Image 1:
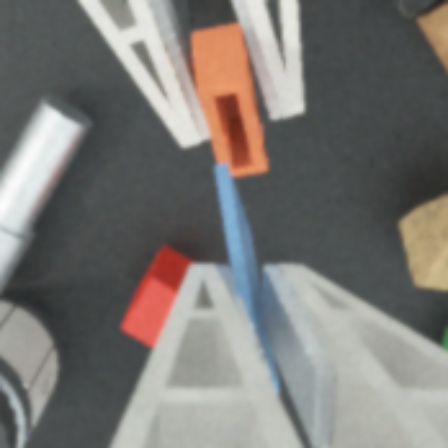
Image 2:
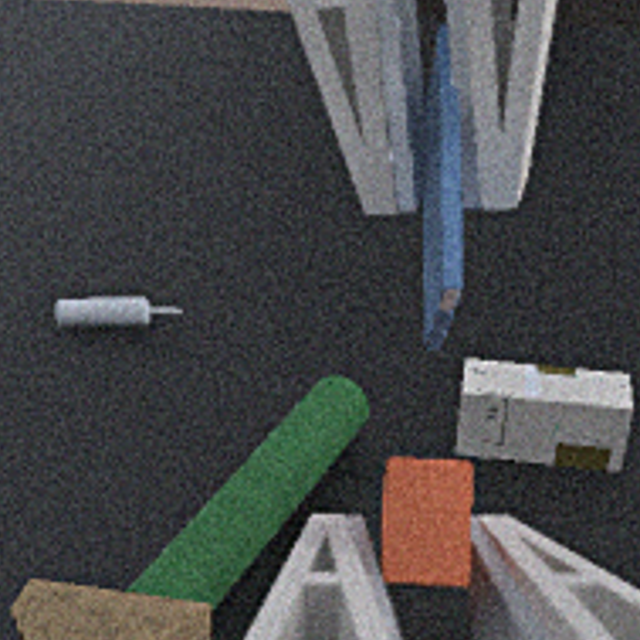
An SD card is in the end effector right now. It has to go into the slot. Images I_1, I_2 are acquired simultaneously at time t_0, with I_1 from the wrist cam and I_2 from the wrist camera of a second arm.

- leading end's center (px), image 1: [233, 197]
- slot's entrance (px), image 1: [235, 134]
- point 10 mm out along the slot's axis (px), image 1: [240, 178]
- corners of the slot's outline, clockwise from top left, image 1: [213, 97], [236, 93], [253, 167], [233, 170]
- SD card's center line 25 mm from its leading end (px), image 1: [256, 330]
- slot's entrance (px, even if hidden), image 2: [422, 483]
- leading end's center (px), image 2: [442, 322]
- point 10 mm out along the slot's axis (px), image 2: [425, 405]
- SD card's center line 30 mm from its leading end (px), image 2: [438, 93]
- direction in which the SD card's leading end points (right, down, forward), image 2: [-0.02, 0.98, -0.19]
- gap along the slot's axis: 18.4 mm
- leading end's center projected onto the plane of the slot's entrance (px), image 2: [437, 472]
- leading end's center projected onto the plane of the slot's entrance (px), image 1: [222, 113]
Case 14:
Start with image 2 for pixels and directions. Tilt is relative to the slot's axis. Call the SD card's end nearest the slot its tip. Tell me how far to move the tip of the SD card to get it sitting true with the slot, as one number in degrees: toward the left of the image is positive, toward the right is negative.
3°
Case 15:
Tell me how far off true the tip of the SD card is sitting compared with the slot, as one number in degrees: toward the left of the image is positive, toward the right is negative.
-3°
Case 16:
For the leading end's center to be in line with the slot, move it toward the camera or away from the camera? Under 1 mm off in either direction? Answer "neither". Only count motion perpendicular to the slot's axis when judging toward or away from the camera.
away
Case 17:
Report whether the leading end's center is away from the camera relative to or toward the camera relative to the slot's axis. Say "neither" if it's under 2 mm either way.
toward
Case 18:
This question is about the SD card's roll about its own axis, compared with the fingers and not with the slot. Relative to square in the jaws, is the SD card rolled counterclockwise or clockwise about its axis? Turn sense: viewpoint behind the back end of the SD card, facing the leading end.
counterclockwise
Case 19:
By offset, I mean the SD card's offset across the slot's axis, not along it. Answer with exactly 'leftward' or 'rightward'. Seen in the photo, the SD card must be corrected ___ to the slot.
leftward
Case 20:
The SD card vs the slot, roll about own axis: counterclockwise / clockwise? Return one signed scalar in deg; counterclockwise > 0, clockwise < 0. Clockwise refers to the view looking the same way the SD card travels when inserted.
2
